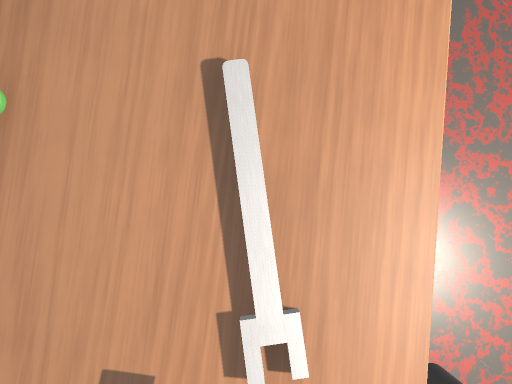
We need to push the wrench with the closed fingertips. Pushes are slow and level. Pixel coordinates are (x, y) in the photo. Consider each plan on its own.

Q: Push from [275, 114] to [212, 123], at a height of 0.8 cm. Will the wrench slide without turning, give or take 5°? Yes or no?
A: No

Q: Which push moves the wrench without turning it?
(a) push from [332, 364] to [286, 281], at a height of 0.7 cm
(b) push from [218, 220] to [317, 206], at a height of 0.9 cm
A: (a)

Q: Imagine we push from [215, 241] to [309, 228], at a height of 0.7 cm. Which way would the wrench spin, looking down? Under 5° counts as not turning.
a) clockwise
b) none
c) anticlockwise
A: c

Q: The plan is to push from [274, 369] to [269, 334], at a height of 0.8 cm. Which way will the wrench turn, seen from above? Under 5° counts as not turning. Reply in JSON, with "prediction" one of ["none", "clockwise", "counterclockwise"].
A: {"prediction": "none"}

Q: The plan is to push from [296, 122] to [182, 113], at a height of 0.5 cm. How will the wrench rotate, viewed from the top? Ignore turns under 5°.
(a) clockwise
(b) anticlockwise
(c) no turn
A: b

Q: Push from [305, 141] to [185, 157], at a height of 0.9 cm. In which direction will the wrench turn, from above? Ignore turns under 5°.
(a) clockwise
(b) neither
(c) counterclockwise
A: c

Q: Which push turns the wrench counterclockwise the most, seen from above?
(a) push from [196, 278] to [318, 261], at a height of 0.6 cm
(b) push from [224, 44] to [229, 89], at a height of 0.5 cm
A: (a)
